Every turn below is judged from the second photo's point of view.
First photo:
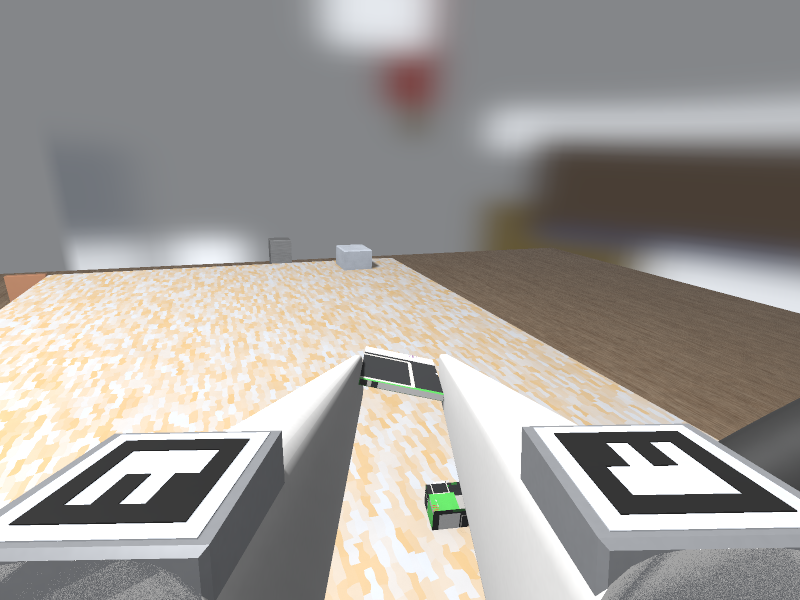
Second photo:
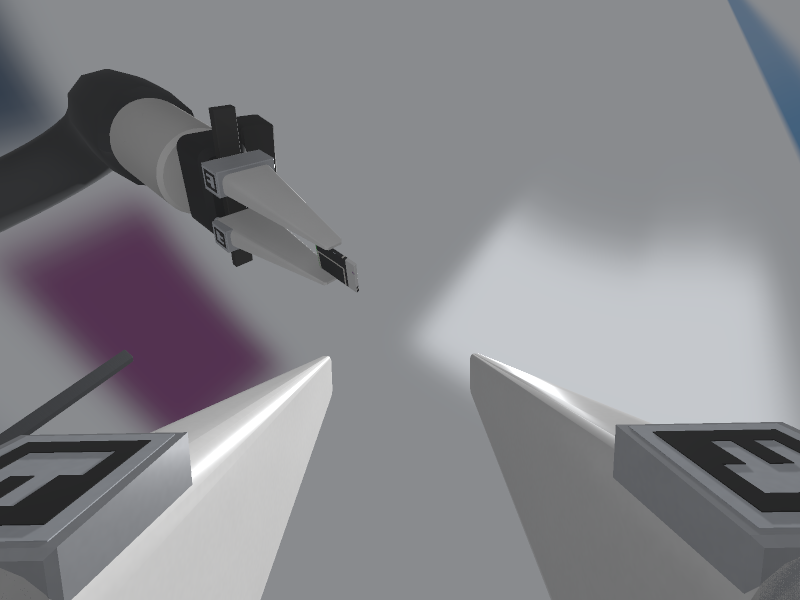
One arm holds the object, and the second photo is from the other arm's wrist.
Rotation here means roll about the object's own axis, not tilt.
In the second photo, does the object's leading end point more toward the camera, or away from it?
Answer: toward

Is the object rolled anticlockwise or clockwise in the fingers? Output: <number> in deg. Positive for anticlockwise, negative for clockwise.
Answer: 13

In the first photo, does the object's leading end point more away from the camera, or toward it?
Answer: away
